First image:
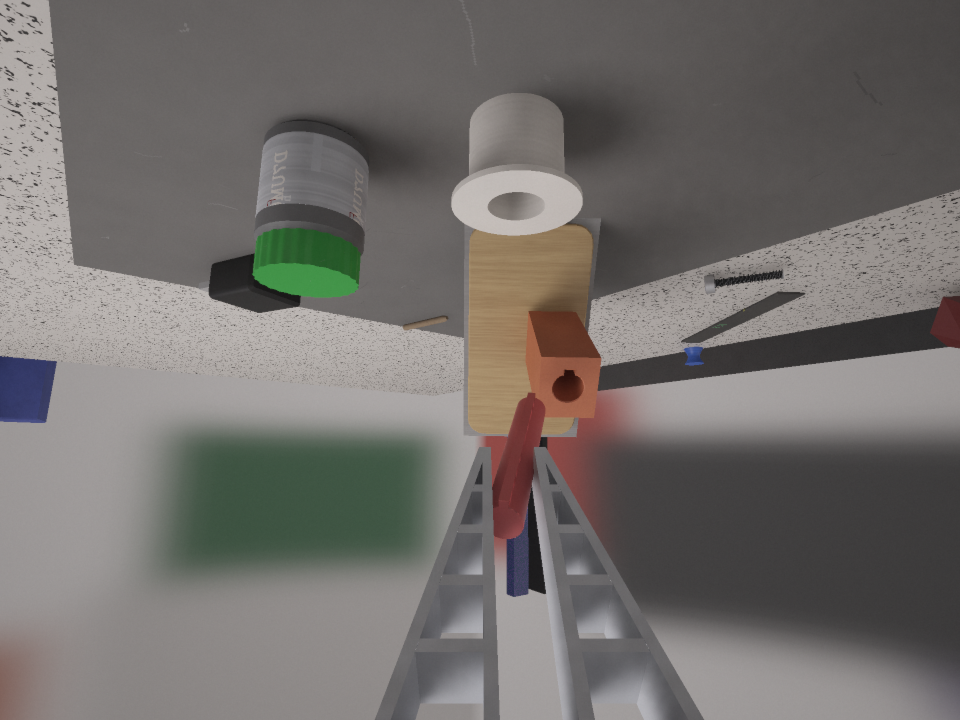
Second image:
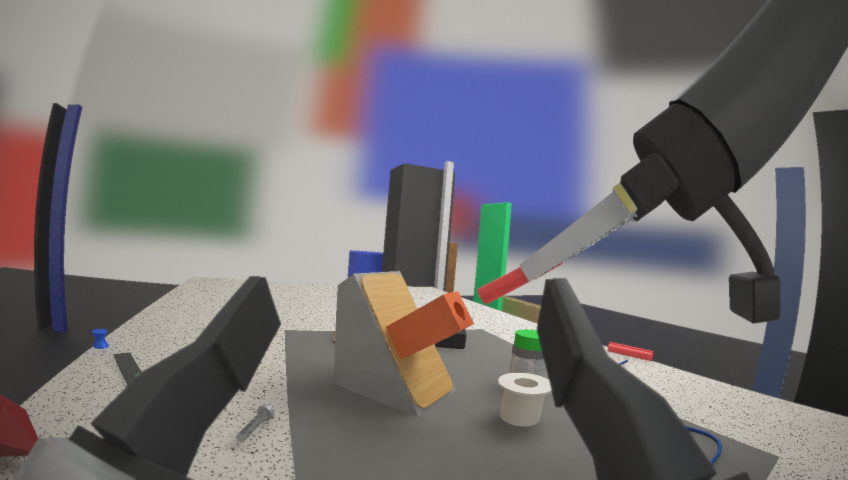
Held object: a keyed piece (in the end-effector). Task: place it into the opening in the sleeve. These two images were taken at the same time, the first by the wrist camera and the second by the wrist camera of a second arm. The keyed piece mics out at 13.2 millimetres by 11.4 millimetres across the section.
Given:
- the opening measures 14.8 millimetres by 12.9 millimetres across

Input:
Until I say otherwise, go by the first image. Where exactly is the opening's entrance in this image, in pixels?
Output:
(568, 388)
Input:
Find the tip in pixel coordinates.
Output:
(531, 409)
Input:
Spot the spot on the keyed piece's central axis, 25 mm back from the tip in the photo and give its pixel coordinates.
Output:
(522, 444)
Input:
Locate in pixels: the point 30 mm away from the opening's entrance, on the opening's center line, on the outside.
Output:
(582, 426)
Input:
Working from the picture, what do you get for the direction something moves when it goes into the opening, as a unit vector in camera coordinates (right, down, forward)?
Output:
[0.00, -0.41, 0.91]
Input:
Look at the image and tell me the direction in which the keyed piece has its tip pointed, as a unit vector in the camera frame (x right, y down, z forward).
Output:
[0.21, -0.39, 0.90]
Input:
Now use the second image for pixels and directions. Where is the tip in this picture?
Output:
(480, 295)
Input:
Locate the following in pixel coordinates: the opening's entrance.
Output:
(459, 309)
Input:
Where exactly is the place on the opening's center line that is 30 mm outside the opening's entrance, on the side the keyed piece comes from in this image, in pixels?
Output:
(493, 290)
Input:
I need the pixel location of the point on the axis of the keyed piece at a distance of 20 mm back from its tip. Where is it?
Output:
(504, 283)
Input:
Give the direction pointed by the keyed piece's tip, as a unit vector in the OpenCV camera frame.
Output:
[-0.85, 0.48, 0.24]
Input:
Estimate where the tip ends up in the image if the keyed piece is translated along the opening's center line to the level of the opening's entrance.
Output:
(467, 303)
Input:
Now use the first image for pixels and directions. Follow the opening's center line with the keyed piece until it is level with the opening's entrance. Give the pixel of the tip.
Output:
(528, 393)
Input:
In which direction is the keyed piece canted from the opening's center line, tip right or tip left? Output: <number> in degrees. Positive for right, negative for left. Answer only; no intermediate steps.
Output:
11
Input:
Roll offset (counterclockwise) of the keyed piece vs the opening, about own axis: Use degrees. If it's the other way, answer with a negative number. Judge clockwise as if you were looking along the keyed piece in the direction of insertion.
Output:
1
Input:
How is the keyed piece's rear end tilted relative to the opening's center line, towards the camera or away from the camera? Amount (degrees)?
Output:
Towards, 4°
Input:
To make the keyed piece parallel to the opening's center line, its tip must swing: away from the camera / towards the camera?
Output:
Towards
